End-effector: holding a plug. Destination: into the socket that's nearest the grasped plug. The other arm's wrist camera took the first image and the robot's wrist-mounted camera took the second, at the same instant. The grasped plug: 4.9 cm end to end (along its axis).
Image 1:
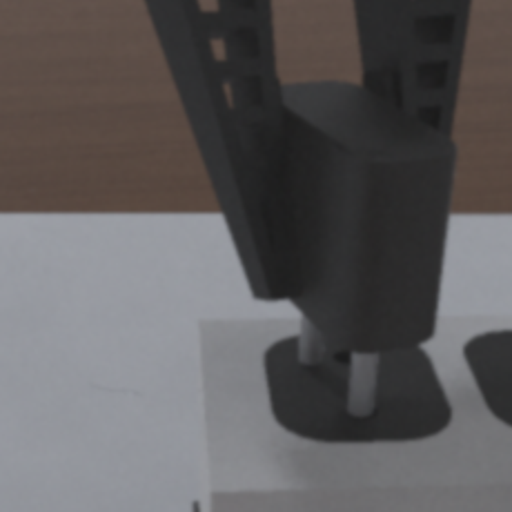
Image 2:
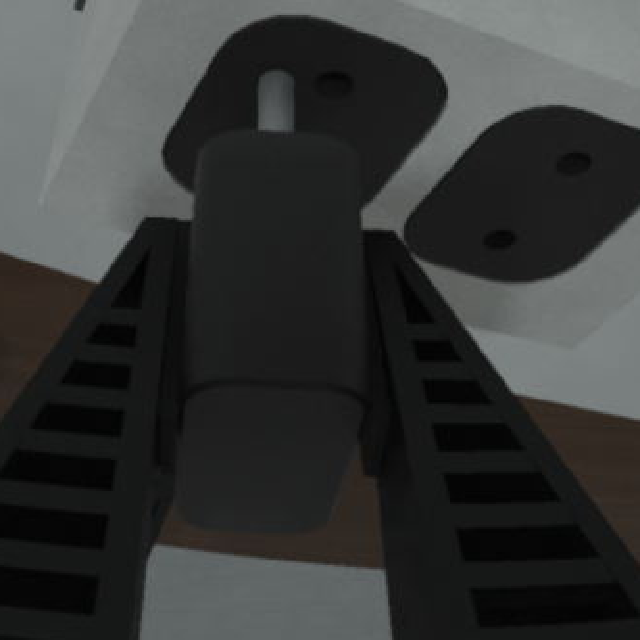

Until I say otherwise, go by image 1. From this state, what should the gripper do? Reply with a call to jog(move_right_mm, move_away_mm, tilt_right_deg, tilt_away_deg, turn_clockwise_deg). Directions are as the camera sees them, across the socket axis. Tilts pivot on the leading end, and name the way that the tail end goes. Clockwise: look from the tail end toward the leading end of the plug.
jog(3.5, 1.9, -1, 0, 20)

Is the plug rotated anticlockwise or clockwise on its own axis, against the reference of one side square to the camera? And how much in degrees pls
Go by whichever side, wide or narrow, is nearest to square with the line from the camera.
anticlockwise, 29.5 degrees

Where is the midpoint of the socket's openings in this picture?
(354, 383)

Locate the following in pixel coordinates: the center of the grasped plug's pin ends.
(334, 386)

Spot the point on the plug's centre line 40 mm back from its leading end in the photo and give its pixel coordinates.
(351, 168)

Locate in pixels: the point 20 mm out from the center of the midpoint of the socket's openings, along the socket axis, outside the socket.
(361, 280)

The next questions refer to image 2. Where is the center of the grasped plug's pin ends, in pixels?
(270, 129)

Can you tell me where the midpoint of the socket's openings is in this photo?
(300, 130)

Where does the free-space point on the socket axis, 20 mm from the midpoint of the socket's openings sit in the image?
(299, 253)

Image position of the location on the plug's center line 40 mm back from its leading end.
(264, 400)

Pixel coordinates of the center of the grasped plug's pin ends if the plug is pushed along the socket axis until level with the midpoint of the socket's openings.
(270, 128)

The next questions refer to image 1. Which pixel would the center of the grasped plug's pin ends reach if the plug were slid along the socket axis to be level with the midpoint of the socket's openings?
(334, 387)

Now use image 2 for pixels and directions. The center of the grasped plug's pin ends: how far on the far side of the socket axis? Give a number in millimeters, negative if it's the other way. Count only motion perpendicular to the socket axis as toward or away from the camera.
-0.4
